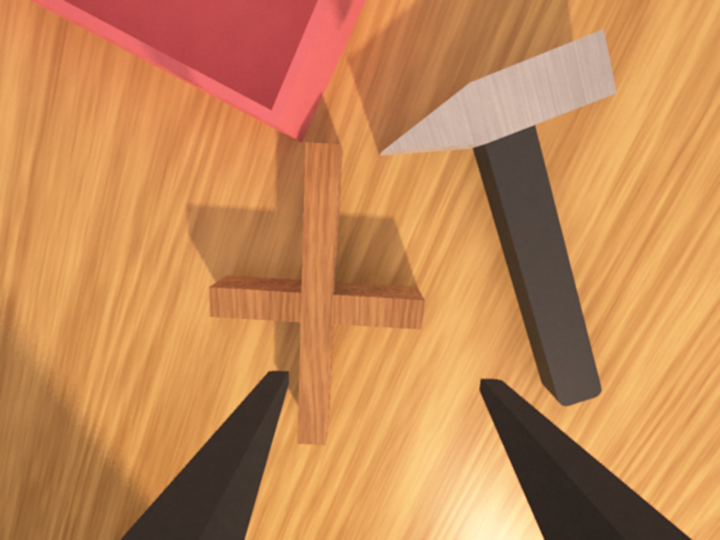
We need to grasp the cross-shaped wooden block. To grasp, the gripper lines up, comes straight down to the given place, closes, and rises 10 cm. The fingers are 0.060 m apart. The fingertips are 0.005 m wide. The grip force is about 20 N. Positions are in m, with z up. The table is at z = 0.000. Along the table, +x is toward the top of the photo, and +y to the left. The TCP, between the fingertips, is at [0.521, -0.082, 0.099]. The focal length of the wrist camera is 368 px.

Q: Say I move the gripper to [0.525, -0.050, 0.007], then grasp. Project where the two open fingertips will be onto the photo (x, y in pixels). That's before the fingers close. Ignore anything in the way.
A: [261, 286] and [370, 290]

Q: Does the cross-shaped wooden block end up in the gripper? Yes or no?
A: No

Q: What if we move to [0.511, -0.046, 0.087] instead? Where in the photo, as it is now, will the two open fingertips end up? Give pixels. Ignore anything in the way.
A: [194, 385] and [365, 391]

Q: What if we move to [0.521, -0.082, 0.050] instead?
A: [309, 320] and [445, 325]

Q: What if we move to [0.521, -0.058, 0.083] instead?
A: [231, 353] and [399, 359]

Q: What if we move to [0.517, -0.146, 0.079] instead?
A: [473, 358] and [635, 364]

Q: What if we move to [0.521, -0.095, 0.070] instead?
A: [335, 339] and [489, 344]

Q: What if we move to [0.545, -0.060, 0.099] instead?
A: [214, 304] and [414, 312]

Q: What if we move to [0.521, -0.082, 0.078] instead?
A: [300, 347] and [461, 353]
